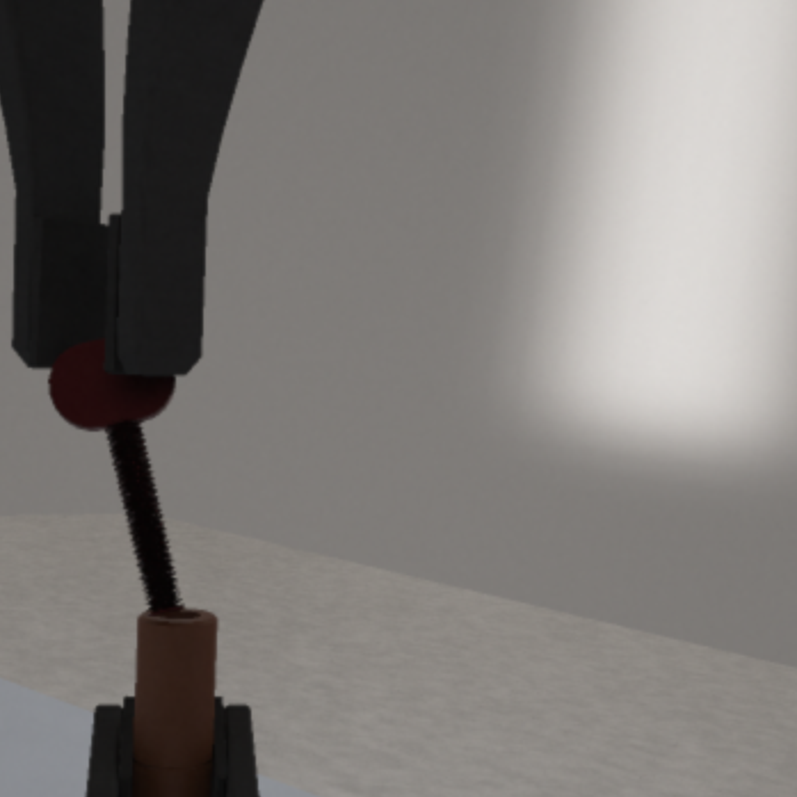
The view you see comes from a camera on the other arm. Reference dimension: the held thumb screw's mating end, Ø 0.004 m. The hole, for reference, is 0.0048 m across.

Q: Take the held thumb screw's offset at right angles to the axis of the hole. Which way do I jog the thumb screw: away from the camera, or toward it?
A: away
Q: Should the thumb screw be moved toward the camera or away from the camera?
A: away from the camera
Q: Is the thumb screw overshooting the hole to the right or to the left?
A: left
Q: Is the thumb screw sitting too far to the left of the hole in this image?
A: Yes
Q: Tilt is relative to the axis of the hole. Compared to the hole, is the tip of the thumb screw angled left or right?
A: Right.
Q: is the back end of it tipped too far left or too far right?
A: left
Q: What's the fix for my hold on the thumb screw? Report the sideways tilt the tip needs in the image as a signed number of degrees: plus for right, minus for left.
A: -15°
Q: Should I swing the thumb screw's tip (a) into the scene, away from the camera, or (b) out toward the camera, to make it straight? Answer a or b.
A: a
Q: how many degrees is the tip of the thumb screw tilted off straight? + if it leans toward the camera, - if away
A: +14°
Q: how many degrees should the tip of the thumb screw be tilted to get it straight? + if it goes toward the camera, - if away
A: -14°
